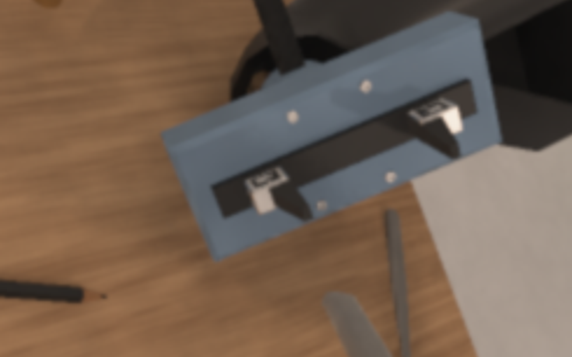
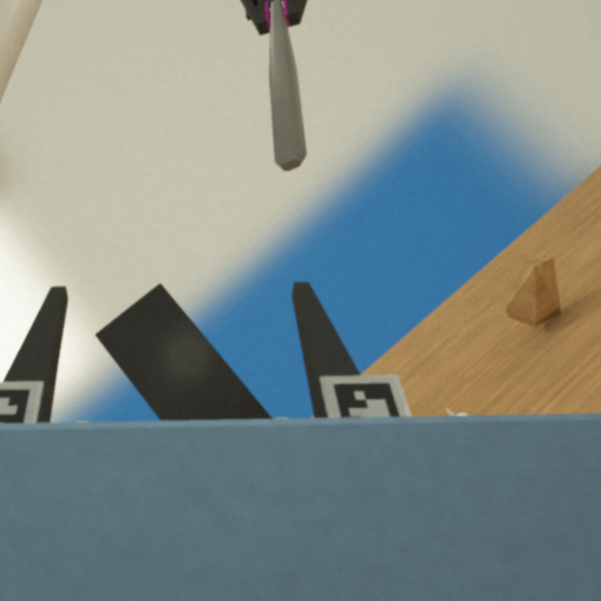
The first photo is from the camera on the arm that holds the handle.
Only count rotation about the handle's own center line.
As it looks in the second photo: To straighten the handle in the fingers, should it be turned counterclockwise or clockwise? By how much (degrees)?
15 degrees clockwise

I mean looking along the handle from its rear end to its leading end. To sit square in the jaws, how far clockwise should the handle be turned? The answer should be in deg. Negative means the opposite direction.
-15

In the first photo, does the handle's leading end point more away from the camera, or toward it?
away

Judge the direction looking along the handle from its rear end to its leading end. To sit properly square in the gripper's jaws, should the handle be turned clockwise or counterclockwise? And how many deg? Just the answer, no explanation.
15 degrees counterclockwise

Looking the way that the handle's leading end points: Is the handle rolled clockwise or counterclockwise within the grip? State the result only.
clockwise
